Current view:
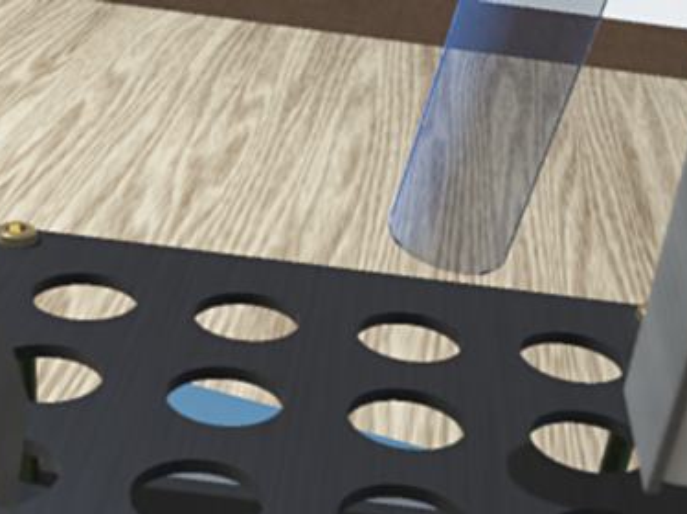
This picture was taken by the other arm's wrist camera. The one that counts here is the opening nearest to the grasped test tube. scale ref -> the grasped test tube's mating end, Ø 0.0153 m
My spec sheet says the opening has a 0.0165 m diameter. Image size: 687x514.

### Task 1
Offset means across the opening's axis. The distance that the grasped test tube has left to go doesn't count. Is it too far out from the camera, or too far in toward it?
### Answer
Too far in toward the camera, 4 mm.
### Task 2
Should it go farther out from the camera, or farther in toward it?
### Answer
Farther out from the camera, 4 mm.
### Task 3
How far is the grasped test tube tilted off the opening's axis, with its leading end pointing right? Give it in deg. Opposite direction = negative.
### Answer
-10
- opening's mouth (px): [407, 417]
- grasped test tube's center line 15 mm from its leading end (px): [486, 131]
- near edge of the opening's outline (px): [401, 447]
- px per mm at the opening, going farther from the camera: 3.6
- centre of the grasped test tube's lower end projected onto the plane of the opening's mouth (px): [413, 433]
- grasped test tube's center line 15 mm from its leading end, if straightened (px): [464, 126]
